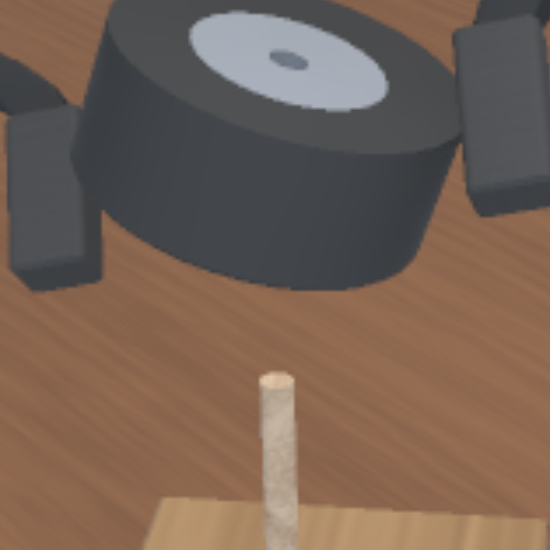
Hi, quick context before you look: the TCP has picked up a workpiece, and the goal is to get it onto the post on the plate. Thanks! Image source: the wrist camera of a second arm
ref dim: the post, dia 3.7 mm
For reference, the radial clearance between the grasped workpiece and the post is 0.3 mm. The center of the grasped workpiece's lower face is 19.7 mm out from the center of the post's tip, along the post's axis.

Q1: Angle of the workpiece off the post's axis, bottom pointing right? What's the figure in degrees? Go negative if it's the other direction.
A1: -18.3

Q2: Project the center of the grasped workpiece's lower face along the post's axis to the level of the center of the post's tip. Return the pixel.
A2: (249, 360)

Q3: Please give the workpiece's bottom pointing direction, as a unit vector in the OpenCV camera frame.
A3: [-0.21, 0.79, 0.57]

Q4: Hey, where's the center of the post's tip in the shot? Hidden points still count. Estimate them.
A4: (276, 380)

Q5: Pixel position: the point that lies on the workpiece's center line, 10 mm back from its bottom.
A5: (270, 114)

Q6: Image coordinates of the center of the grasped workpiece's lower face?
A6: (243, 197)

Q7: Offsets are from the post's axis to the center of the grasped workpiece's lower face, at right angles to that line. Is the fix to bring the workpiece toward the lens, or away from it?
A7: Toward the lens, 5 mm.

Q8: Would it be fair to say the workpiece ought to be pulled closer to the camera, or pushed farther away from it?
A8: pulled

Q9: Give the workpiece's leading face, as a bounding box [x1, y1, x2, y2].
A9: [69, 109, 417, 295]

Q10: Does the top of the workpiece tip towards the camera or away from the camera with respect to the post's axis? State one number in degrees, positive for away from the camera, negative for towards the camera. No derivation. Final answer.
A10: -2.7

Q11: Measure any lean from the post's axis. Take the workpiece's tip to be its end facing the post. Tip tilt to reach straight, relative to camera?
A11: 2.7° toward the camera.

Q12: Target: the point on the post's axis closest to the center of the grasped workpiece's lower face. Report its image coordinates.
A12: (272, 215)

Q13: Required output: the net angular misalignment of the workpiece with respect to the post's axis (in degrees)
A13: 18.5
